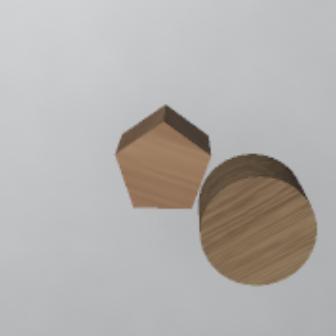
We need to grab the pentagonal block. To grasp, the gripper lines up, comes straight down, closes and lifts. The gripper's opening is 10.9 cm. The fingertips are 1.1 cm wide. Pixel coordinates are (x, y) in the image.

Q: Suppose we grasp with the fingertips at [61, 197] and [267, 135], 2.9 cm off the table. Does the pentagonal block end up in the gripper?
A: Yes.
